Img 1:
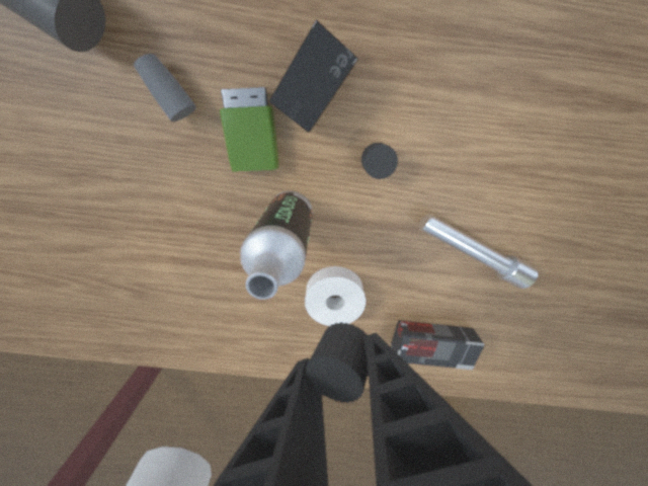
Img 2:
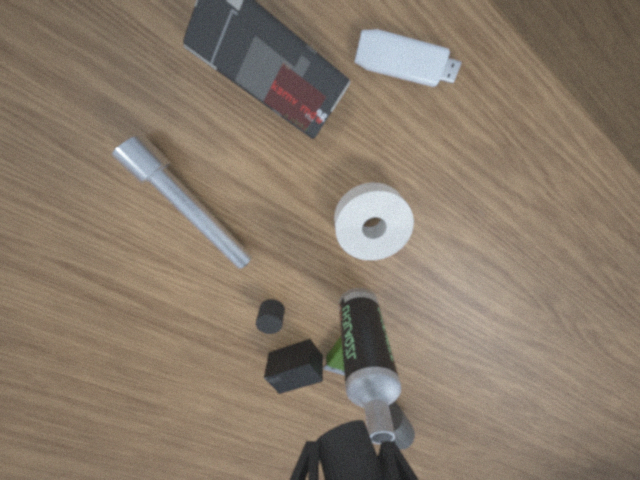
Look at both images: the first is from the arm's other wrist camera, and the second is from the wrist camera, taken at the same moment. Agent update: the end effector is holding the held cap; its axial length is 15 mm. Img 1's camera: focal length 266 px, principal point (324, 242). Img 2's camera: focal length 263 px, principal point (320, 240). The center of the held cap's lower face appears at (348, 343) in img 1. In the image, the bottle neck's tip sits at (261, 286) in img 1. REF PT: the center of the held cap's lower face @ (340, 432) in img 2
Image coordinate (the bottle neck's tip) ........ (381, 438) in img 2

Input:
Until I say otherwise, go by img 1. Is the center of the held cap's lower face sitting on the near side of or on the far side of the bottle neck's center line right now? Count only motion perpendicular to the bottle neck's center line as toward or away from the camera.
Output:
far side

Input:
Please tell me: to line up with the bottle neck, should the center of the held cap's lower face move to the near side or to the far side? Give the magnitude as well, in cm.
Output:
near side, 1.16 cm
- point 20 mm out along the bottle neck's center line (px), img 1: (245, 328)
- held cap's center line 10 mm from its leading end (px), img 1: (338, 367)
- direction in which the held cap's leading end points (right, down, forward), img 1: [0.36, -0.39, 0.85]
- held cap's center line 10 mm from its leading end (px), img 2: (352, 469)
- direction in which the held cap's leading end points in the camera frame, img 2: [-0.31, -0.61, 0.73]
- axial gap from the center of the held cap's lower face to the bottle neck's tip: 1.02 cm
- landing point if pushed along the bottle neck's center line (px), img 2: (338, 401)
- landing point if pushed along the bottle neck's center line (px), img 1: (346, 322)

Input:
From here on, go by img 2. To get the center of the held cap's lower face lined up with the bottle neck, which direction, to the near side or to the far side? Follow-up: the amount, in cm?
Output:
far side, 3.00 cm

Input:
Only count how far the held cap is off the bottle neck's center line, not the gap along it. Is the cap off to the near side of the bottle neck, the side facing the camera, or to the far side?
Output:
near
